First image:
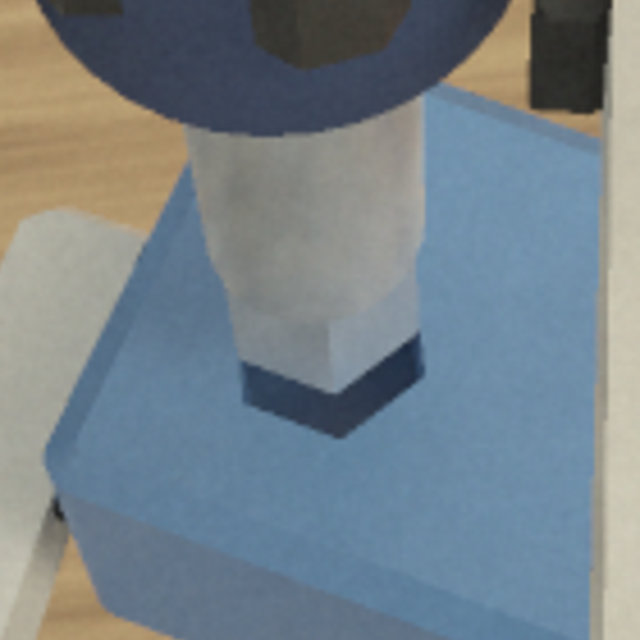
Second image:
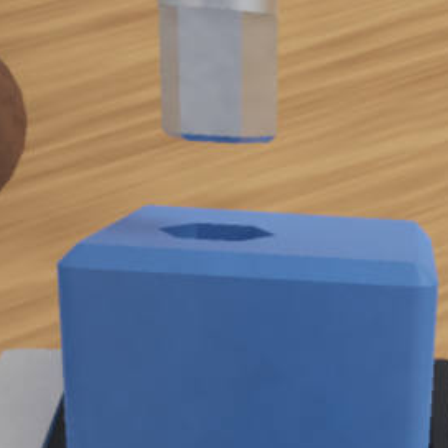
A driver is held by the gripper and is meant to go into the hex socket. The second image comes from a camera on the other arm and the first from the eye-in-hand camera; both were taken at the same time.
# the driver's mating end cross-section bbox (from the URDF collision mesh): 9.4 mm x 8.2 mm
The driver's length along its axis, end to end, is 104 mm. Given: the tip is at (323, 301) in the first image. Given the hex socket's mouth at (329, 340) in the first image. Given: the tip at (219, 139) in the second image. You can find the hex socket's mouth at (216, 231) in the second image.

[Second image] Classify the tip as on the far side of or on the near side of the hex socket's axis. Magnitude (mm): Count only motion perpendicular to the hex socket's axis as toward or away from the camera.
near side, 0.9 mm
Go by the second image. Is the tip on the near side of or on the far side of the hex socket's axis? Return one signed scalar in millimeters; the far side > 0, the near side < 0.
-0.9
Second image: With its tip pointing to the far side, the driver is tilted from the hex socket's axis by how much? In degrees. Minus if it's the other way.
0.0
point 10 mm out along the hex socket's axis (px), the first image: (321, 265)
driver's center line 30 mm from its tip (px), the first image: (292, 15)
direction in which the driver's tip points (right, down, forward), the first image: [-0.10, 0.50, 0.86]
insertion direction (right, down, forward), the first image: [-0.10, 0.50, 0.86]
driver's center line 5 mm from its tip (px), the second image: (219, 76)
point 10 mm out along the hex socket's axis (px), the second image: (216, 111)
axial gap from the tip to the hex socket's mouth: 7.9 mm
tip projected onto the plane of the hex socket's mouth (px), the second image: (220, 233)
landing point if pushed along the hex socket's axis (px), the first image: (329, 358)
